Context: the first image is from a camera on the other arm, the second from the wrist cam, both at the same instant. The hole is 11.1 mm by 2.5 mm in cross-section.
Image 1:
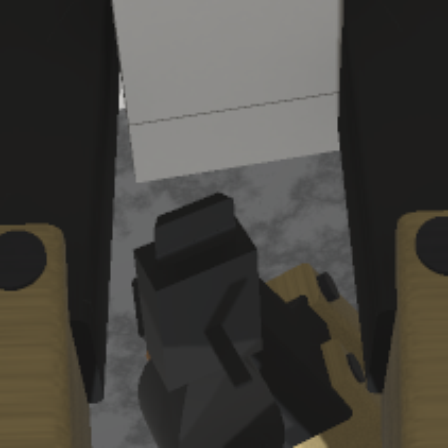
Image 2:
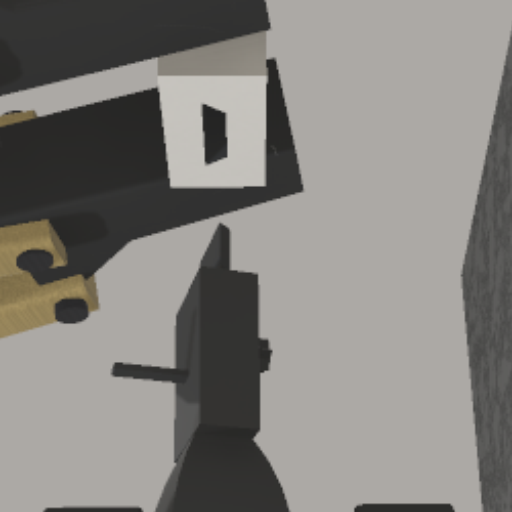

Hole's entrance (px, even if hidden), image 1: (229, 126)
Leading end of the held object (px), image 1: (191, 208)
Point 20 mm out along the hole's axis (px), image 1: (238, 262)
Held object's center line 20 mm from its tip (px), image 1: (202, 331)
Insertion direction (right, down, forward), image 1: [-0.04, -0.81, -0.58]
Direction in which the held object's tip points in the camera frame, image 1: [-0.04, -0.81, -0.58]
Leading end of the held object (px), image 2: (215, 243)
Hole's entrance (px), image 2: (215, 135)
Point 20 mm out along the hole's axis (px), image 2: (215, 304)
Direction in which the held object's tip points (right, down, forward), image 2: [-0.01, -0.95, 0.31]
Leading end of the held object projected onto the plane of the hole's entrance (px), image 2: (215, 160)
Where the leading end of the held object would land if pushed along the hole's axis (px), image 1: (184, 134)
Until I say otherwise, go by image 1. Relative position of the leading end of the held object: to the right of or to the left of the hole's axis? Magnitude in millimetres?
4.5 mm left
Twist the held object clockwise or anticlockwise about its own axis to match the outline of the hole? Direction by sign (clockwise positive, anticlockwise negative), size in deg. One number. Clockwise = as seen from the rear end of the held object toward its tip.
-16
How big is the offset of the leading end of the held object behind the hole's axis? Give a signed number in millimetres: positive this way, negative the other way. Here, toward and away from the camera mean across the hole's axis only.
-0.6
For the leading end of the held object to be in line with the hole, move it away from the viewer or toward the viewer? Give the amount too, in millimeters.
0.6 mm away
